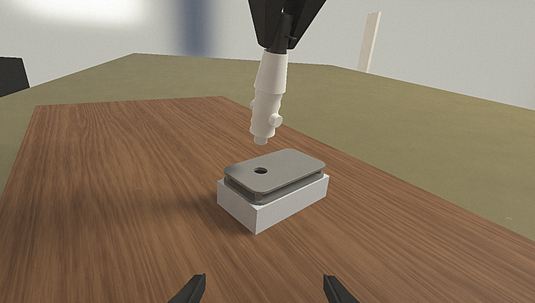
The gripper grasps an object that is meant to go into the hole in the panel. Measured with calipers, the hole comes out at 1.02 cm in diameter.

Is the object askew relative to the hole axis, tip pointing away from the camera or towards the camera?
away

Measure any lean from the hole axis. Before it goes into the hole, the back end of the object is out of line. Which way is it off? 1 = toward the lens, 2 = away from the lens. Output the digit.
1

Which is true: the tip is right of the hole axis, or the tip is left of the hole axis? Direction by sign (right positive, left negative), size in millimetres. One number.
-2

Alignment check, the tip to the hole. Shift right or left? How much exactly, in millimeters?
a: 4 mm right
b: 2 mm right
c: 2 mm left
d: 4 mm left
b

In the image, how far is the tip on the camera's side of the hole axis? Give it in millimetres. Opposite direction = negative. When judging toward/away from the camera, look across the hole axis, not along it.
-2

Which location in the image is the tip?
[260, 141]

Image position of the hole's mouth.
[260, 170]

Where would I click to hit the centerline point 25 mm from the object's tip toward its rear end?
[266, 108]

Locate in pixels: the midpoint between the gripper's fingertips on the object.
[275, 47]

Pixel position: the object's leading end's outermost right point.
[266, 142]

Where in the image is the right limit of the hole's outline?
[267, 171]

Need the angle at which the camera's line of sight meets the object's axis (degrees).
60

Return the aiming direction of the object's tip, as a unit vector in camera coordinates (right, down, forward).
[-0.16, 0.84, 0.52]

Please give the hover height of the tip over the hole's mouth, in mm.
21

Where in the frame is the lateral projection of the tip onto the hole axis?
[262, 143]

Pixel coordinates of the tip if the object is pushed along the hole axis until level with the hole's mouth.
[258, 168]

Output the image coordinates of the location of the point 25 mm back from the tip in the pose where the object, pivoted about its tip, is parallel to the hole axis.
[262, 106]
